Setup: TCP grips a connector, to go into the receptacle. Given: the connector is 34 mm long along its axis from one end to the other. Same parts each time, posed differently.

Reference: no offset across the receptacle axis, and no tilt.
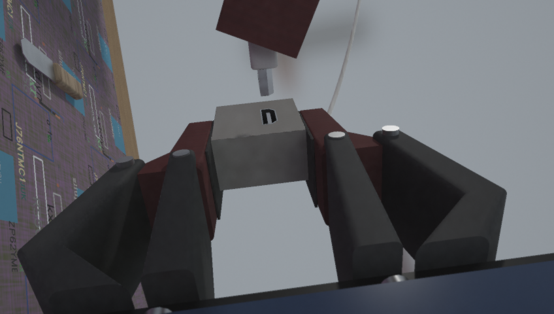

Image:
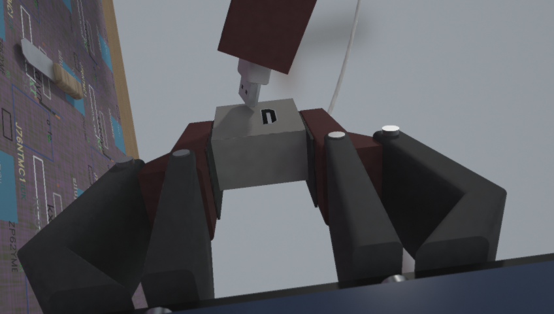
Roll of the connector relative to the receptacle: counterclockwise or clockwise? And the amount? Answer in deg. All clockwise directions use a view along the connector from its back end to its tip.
13.4° counterclockwise
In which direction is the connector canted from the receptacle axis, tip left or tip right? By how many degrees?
16.6° left
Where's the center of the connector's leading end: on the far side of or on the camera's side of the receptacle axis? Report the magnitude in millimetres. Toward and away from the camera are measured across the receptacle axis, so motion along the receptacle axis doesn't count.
13.0 mm to the far side
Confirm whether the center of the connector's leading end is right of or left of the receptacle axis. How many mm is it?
6.9 mm left
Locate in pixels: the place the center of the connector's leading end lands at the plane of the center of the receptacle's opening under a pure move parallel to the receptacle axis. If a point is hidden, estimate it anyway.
(248, 105)

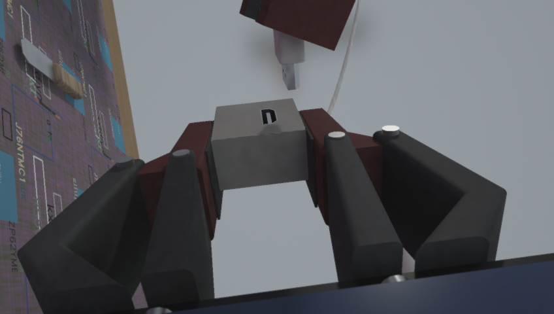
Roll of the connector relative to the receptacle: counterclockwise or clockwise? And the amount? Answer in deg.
0.9° counterclockwise
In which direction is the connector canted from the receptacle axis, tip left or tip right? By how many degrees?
0.0°
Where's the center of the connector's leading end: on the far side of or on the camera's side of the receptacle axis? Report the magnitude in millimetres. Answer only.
5.4 mm to the far side
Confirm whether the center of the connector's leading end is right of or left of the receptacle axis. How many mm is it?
8.9 mm right
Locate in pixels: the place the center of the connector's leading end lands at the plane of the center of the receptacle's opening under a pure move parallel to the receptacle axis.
(293, 108)

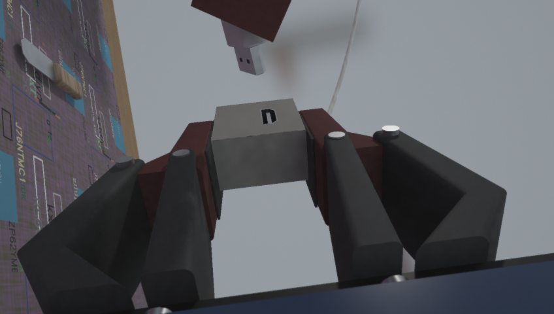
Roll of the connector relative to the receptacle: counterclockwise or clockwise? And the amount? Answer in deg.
22.7° counterclockwise
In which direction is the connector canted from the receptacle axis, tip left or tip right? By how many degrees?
7.3° right
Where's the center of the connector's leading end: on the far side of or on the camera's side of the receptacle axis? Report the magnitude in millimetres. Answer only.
0.3 mm to the camera's side
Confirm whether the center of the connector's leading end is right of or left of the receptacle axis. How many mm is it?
3.5 mm left
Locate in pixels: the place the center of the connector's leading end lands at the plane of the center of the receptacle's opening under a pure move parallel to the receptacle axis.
(259, 117)

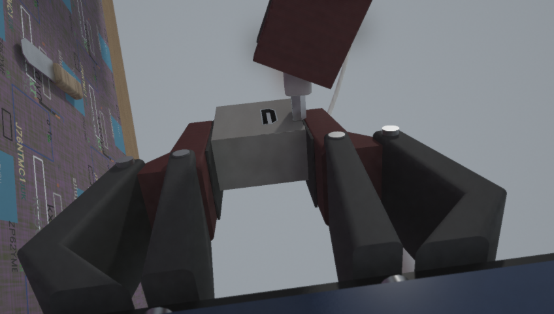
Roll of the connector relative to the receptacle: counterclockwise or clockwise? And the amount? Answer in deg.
4.5° clockwise
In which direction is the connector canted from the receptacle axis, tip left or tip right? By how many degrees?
0.0°
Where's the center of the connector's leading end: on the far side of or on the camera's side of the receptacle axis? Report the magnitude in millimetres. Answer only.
2.5 mm to the camera's side
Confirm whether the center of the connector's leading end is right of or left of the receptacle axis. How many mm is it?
10.5 mm right
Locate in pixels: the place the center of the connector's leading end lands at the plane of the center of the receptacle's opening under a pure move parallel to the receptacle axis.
(298, 116)

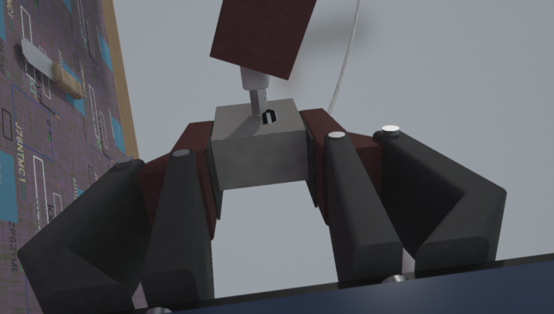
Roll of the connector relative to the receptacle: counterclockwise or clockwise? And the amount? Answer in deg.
6.6° clockwise
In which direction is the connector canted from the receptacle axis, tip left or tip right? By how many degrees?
0.5° right
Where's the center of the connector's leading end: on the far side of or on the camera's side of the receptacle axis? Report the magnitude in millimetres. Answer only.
1.5 mm to the far side
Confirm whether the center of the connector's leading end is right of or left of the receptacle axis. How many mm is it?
2.7 mm left
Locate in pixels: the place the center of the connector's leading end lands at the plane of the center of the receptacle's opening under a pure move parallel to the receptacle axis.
(261, 115)

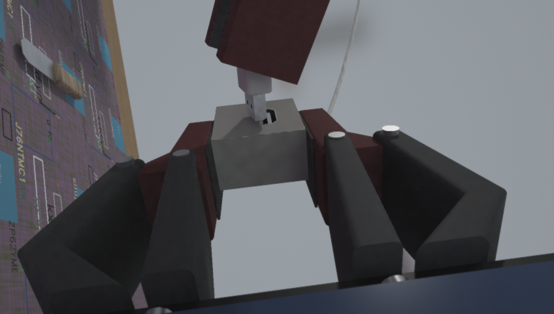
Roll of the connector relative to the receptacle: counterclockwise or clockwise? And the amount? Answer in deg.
11.7° counterclockwise
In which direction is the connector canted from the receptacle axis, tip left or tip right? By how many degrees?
1.9° left
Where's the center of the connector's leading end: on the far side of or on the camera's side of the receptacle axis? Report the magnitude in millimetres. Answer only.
2.6 mm to the camera's side
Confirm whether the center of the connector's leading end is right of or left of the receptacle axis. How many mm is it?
4.1 mm left
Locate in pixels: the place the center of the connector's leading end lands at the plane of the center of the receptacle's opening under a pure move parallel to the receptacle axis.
(257, 119)

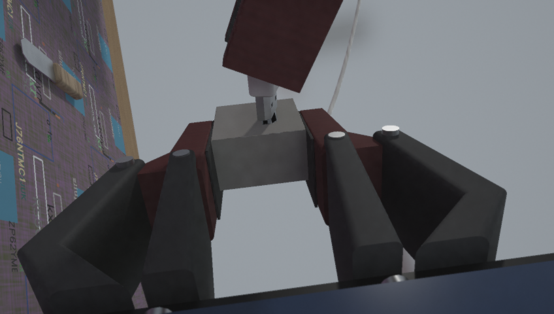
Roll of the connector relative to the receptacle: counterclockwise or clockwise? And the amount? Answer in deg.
17.0° clockwise
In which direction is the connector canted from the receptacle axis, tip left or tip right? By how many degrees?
1.3° left
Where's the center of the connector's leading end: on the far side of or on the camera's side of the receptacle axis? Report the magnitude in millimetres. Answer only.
0.0 mm
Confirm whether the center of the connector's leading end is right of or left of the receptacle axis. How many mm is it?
0.0 mm
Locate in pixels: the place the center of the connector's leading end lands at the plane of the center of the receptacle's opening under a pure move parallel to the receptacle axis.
(268, 116)
